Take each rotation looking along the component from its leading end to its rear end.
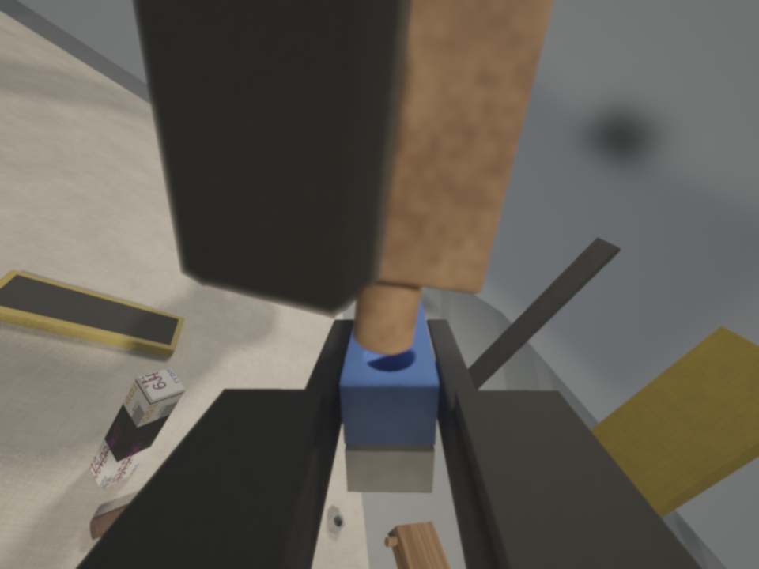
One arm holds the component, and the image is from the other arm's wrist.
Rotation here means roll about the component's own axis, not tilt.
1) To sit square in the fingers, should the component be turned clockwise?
No
